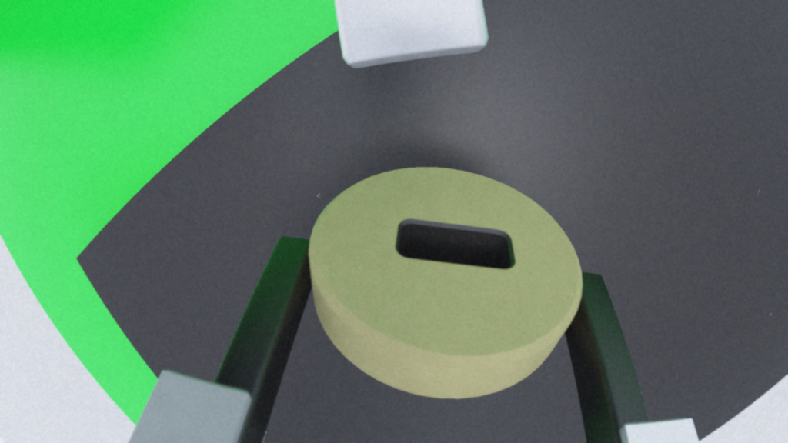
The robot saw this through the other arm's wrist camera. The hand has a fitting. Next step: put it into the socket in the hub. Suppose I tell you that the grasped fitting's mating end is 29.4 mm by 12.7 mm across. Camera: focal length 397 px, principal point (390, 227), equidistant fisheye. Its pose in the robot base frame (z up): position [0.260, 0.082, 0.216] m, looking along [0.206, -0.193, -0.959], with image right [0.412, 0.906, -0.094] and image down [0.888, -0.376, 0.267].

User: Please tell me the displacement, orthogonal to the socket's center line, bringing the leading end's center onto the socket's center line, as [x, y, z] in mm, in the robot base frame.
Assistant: [8.4, 14.1, -0.2]

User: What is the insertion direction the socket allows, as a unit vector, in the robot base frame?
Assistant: [0.78, -0.47, -0.41]

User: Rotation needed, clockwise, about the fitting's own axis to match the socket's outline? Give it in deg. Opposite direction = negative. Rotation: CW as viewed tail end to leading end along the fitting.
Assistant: 4

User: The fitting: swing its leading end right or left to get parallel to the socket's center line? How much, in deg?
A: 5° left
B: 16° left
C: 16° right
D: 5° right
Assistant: B

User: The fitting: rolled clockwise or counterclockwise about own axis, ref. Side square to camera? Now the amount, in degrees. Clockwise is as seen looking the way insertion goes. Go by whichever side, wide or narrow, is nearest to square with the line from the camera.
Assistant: counterclockwise, 2°

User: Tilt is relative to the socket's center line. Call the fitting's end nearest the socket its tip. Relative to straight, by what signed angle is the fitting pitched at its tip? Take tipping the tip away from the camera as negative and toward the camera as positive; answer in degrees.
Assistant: +21°

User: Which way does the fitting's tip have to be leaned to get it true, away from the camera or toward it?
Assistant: Away
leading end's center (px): (416, 55)
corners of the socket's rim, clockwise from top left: (402, 219), (507, 232), (513, 268), (397, 254)
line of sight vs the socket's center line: 49°
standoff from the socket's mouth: 49.8 mm
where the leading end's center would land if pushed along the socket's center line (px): (397, 235)
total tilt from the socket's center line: 26°
